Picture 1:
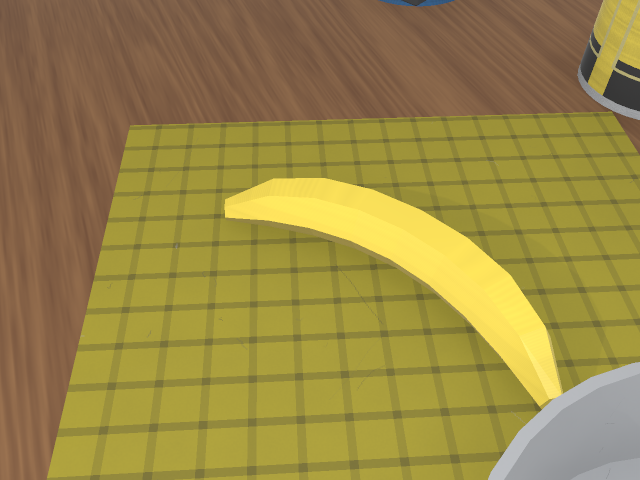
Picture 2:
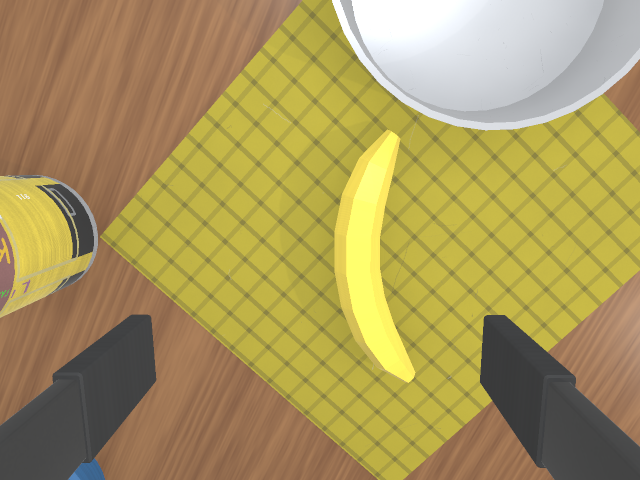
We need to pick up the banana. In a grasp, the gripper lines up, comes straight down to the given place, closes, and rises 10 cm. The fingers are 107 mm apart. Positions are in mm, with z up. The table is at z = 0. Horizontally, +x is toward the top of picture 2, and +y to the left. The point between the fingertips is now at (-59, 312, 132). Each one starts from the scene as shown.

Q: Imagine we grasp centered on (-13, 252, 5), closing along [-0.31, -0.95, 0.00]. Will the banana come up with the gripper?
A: Yes

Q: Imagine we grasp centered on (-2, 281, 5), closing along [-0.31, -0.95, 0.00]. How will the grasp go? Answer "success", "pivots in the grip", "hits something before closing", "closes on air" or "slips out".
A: success

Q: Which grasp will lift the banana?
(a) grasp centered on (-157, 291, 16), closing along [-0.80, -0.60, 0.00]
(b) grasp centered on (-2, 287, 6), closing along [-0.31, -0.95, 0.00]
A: (b)

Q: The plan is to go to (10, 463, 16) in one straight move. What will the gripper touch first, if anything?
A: The can
